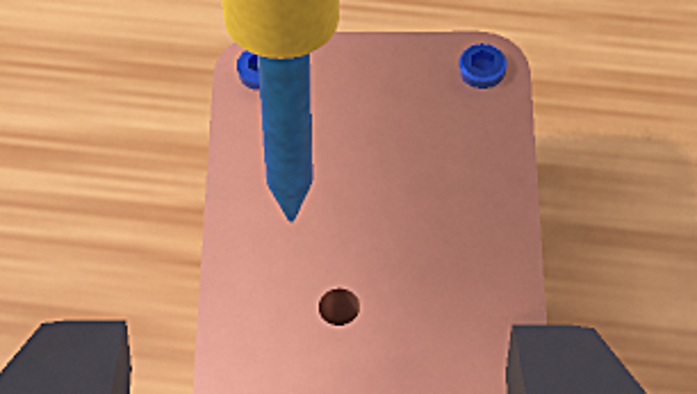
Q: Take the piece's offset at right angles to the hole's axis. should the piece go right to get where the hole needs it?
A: yes

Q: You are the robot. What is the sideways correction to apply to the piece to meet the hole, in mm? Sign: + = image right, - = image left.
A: +3.8 mm

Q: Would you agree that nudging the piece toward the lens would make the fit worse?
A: Yes

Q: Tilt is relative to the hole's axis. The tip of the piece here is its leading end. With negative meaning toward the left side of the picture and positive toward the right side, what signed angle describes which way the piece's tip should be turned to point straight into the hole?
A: +3°

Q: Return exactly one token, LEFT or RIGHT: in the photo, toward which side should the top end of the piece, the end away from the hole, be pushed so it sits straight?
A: LEFT

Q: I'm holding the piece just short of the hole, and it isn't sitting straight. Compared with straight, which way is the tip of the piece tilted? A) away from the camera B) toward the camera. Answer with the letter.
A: B
